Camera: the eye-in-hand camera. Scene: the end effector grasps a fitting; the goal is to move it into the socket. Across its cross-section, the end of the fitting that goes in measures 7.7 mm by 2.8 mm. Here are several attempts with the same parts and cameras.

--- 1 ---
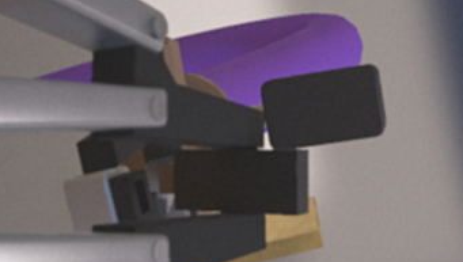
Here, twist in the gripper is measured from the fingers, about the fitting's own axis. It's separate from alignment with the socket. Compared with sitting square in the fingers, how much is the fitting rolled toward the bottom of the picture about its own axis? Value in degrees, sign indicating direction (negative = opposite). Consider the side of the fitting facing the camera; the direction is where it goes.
4
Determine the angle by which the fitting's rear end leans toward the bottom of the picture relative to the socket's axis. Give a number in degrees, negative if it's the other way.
7
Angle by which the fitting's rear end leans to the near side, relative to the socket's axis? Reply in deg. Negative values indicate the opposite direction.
-3
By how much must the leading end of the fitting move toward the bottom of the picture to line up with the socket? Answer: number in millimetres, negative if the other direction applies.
4
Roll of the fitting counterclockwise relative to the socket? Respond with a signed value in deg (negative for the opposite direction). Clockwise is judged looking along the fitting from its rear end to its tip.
-10
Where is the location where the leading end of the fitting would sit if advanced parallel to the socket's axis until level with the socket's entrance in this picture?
(143, 180)

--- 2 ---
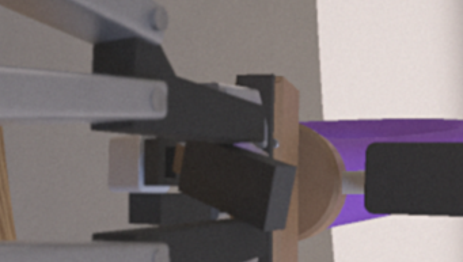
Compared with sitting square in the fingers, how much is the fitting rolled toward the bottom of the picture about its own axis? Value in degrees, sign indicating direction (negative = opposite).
0
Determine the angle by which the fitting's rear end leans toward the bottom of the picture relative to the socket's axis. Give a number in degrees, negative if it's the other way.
16
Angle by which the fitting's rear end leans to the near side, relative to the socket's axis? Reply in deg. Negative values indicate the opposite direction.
3
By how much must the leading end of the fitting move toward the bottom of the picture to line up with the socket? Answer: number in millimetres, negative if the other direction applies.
1
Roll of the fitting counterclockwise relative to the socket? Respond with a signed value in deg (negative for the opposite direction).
2
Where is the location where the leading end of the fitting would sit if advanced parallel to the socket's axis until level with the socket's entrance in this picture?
(169, 157)

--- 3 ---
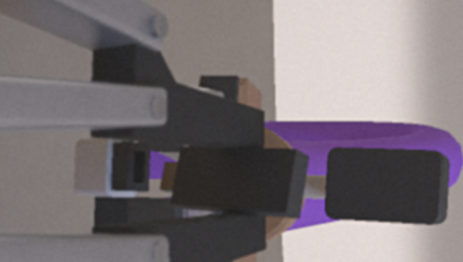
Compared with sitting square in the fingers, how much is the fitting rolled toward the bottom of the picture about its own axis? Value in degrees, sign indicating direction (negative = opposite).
-14
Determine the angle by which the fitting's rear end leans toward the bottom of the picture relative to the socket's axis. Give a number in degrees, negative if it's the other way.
2
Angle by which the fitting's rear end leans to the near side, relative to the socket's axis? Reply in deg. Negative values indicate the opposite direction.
-8
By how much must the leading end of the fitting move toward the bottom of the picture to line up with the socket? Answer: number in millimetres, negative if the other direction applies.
-3
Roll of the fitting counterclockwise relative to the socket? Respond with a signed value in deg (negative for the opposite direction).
-11
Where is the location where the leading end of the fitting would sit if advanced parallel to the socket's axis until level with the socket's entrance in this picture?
(145, 176)

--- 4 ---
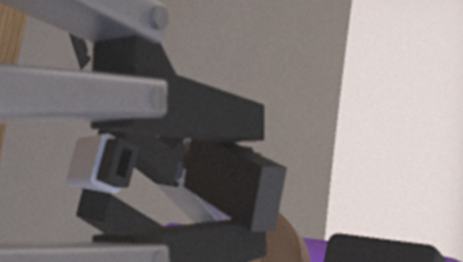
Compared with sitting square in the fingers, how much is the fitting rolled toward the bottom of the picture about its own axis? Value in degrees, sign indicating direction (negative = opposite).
-2
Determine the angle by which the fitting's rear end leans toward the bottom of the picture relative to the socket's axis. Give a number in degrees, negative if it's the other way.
17
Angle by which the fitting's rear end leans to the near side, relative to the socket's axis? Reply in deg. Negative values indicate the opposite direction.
12
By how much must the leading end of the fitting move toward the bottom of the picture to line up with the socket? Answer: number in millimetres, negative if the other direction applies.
1
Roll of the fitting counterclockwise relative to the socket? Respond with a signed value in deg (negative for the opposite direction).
19
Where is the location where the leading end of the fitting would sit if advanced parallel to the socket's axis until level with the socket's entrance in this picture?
(135, 157)

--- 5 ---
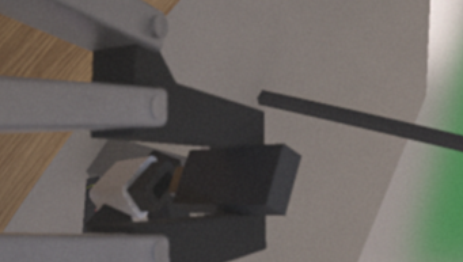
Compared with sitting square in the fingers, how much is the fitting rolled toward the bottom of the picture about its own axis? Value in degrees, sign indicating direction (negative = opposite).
-24
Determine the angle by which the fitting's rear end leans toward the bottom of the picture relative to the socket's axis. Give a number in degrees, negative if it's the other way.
3
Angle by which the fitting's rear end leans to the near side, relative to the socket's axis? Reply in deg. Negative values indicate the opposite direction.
4
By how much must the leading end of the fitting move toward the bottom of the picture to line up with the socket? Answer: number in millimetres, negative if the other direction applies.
0
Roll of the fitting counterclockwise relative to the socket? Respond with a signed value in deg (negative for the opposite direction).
28
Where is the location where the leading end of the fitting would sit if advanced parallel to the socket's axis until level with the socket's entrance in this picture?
(162, 183)

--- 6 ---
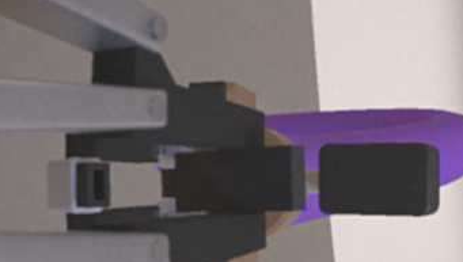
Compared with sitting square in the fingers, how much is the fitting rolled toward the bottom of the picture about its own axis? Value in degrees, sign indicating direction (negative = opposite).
0
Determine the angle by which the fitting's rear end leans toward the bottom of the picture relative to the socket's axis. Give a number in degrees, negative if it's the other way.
-1
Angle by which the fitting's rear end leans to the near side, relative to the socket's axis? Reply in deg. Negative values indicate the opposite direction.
-13
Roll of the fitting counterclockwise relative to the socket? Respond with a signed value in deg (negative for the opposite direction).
0
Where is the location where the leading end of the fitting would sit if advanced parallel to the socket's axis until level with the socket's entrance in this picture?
(107, 184)

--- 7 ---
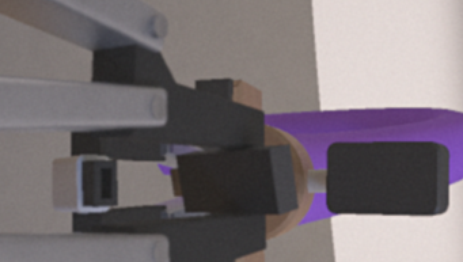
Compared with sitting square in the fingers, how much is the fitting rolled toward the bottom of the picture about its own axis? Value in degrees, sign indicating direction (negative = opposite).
11
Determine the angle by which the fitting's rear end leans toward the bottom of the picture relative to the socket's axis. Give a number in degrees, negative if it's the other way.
0
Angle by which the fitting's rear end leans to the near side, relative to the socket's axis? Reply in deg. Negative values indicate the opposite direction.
0
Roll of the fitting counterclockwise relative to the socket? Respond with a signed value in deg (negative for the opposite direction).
11
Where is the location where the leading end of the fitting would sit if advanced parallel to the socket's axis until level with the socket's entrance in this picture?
(132, 182)
